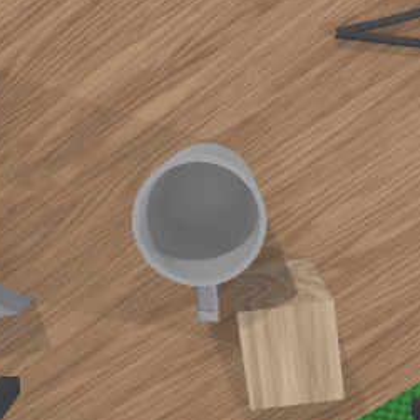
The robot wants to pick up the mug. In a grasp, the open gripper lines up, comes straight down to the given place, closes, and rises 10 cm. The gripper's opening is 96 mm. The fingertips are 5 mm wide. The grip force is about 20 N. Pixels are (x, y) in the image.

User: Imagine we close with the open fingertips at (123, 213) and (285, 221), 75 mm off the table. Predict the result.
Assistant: It's held firmly, and lifts cleanly.
